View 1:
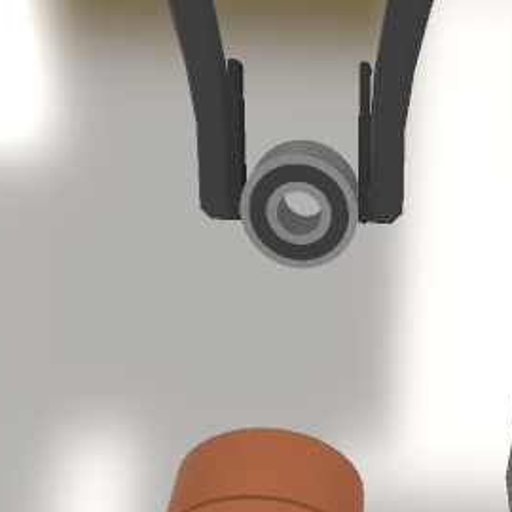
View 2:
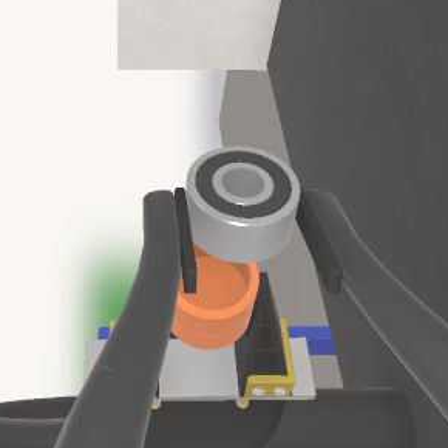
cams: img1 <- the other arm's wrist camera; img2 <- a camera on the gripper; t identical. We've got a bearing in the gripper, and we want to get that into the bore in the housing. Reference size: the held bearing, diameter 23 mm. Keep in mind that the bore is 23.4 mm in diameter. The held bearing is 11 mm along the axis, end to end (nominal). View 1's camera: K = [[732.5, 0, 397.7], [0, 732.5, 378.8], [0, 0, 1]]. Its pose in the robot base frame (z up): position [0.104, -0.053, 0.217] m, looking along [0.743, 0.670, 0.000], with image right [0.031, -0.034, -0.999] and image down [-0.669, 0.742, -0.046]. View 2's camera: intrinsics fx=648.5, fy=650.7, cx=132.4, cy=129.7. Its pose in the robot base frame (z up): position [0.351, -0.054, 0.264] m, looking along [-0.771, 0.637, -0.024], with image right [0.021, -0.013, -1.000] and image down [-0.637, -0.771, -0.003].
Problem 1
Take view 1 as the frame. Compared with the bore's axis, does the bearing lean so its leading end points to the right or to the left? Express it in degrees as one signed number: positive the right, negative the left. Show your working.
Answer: Leading end at (299, 213)
10 mm back along its center line: (304, 197)
If it were straight, that would be at (303, 189)
The difference has a component of 2.6 px to the right
At about 4.91 px/mm, that's 2.6 / 4.91 = 0.5 mm
Its back end leans asin(0.5 / 10) = 3° that way, so its leading end points to the left
=> -3

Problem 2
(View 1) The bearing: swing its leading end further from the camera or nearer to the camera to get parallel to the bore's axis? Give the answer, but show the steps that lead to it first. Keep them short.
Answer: Leading end at (299, 213)
10 mm back along its center line: (304, 197)
If it were straight, that would be at (303, 189)
The difference has a component of 7.6 px further from the camera
At about 4.36 px/mm, that's 7.6 / 4.36 = 1.7 mm
Its back end leans asin(1.7 / 10) = 10° that way, so its leading end points nearer to the camera
=> further

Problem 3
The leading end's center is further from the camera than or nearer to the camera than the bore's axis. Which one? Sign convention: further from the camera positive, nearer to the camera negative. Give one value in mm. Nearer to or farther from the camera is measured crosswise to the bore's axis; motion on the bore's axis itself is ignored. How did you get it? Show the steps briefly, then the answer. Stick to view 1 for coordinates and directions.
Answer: View 1: leading end at (299, 213), bore at (271, 490)
View 2: leading end at (237, 220), bore at (211, 273)
Let g be the gap along the axis, d the offset away from view 1's camera, and s the offset to the right in view 1
s ≈ -2.7 mm
In view 1 it looks 53.6 mm out along the axis: 0.78 g - 0.63 d - 0.01 s = 53.6
In view 2 it looks 11.9 mm out along the axis: 0.46 g + 0.81 d + 0.35 s = 11.9
Solving: g = 55.9 mm, d = -15.9 mm
=> -15.9

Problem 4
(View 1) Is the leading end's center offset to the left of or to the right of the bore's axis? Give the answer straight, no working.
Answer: left
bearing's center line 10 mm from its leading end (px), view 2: (242, 187)
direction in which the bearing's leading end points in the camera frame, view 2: [0.01, 0.77, 0.64]
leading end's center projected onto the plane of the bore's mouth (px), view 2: (217, 325)
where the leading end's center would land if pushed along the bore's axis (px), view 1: (264, 415)
